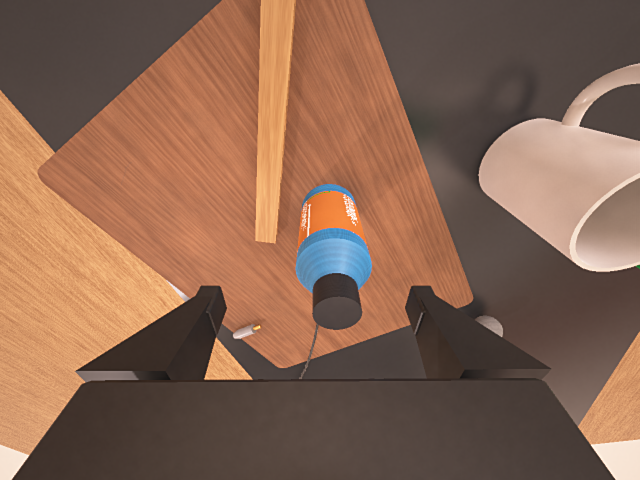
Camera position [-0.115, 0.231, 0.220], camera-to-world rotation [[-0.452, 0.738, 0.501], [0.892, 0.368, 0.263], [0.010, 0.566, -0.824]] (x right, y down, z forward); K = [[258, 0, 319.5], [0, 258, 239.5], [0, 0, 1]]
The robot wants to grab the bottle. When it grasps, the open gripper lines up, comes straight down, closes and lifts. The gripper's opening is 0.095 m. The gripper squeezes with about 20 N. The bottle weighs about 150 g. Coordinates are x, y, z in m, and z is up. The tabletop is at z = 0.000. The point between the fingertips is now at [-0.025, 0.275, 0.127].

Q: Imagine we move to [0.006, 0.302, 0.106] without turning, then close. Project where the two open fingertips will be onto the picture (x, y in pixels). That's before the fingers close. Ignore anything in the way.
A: [261, 314] and [402, 314]

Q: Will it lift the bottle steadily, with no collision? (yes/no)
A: no
